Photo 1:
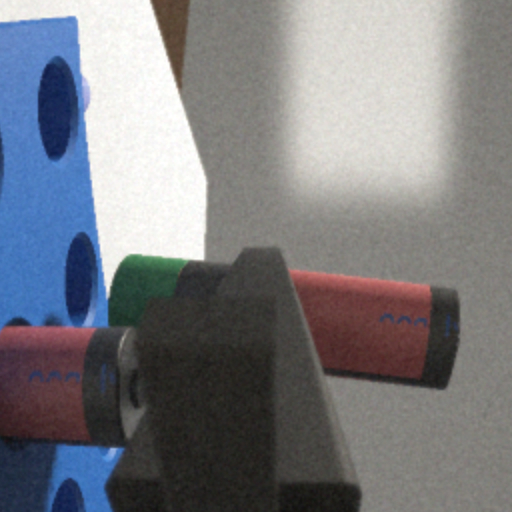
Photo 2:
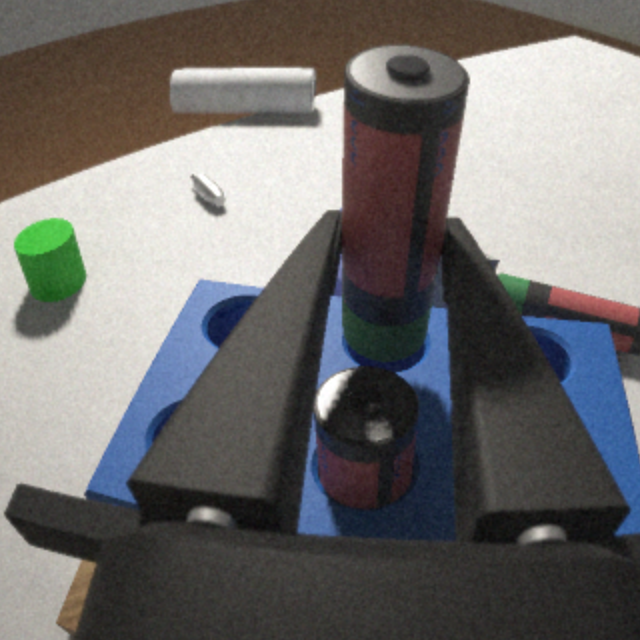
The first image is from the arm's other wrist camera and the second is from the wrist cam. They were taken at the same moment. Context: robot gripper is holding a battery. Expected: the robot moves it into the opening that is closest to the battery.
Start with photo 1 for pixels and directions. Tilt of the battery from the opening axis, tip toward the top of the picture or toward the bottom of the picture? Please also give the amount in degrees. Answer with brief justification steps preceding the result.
Tip at (126, 300)
50 mm back along its center line: (354, 328)
If it were straight, that would be at (354, 300)
The difference has a component of 26.1 px toward the bottom of the picture
At about 4.74 px/mm, that's 26.1 / 4.74 = 5.5 mm
Its tail end leans asin(5.5 / 50) = 6° that way, so its tip points toward the top of the picture
Final answer: up, 6°
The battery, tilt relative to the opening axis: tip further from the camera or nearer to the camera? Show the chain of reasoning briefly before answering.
If it were straight, the battery would be seen about 75° from end-on
It's seen about 67° from end-on
Its tail end leans 75 - 67 = 8° nearer to the camera, so its tip points further from the camera
Final answer: further
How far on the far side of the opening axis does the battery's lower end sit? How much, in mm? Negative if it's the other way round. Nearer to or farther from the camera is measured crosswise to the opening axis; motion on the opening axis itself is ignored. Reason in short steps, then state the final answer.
Photo 1: tip at (126, 300), opening at (82, 282)
Photo 2: tip at (384, 327), opening at (386, 340)
Let g be the gap along the axis, d the offset away from photo 1's camera, and s the offset downward in photo 1
s ≈ 4.2 mm
In photo 1 it looks 9.8 mm out along the axis: 0.94 g + 0.33 d - 0.01 s = 9.8
In photo 2 it looks -0.6 mm across the axis (right is positive): 0.53 d + 0.85 s = -0.6
Solving: g = 13.2 mm, d = -7.9 mm
Final answer: -7.9
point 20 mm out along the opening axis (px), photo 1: (163, 282)
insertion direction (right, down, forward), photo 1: [-1.00, 0.00, -0.01]
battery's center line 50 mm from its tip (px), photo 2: (398, 165)
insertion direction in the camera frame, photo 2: [-0.08, 0.83, 0.56]
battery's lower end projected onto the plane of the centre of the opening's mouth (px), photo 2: (383, 364)
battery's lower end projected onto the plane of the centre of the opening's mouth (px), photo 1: (71, 301)
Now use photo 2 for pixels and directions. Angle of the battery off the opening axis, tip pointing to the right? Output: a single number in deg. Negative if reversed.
-1
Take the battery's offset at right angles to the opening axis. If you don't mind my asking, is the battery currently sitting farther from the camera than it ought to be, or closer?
closer
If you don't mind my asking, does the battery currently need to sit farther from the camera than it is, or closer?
farther
